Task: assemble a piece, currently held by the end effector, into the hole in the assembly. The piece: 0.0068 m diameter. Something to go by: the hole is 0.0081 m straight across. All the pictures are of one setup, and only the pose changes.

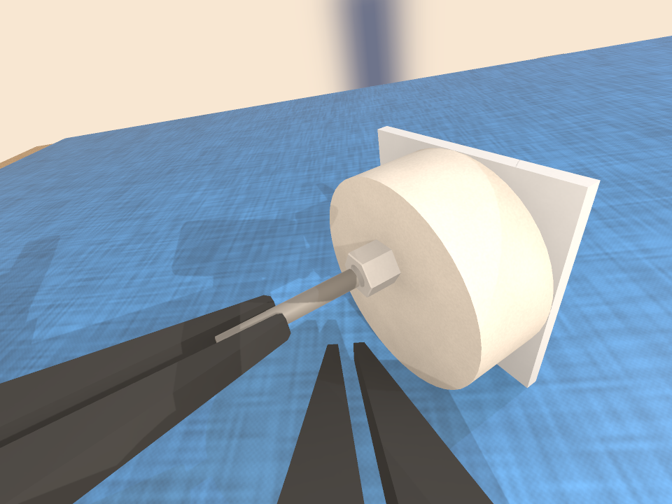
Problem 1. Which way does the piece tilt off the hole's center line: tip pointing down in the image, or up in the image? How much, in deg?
0 degrees

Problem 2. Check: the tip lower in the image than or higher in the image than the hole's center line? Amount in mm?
0 mm

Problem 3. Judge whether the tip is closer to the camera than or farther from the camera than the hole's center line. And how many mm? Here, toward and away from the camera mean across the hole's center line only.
0 mm

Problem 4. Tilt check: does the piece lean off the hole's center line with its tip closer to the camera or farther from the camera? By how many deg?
0 degrees

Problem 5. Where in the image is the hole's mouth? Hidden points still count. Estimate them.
(357, 275)

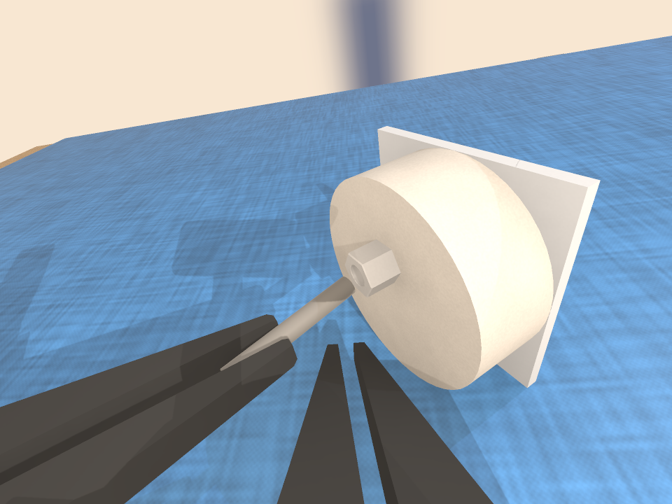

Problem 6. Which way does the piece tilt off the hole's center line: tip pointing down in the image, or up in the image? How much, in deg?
9 degrees up

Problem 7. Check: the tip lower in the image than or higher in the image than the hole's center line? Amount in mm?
1 mm lower

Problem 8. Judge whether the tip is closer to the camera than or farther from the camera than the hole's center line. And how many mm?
1 mm farther

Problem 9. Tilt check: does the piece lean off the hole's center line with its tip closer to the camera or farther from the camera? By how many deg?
5 degrees farther

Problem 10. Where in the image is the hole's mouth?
(357, 275)

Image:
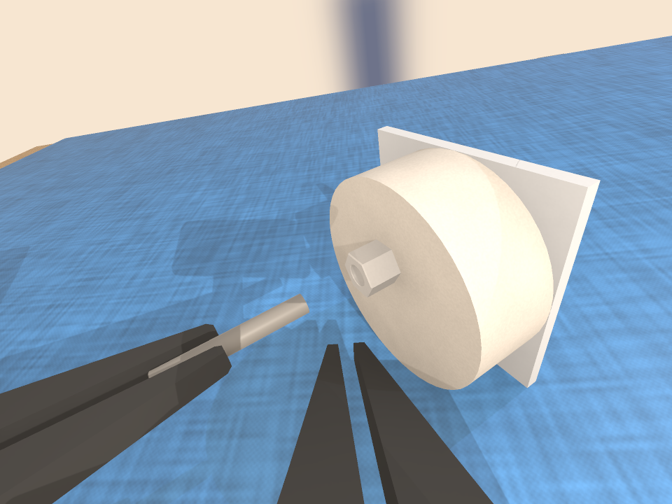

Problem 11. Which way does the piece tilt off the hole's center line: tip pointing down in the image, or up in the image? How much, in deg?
0 degrees

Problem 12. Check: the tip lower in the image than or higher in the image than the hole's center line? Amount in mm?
0 mm

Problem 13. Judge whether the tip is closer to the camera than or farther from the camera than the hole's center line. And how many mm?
0 mm

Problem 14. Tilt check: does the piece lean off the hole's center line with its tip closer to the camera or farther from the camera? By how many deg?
0 degrees

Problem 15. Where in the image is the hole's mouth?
(357, 275)

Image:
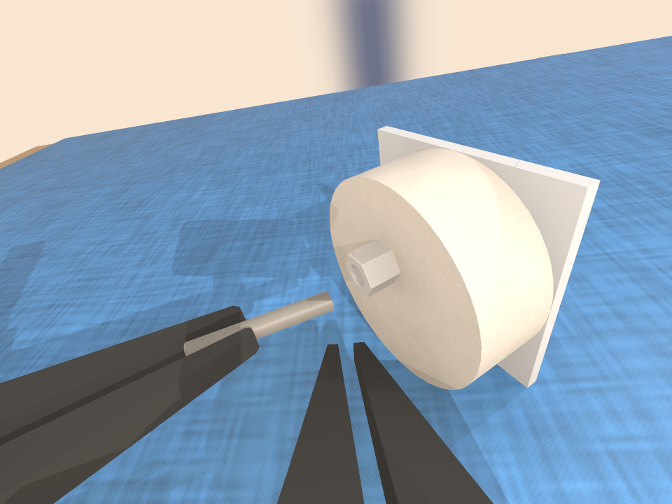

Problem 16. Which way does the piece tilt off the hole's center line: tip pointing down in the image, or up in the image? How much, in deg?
7 degrees down

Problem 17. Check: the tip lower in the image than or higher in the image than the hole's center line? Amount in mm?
3 mm lower

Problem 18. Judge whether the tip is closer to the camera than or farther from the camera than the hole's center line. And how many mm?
2 mm farther

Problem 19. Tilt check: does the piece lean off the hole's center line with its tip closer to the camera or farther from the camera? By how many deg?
7 degrees closer

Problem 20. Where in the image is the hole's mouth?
(357, 275)
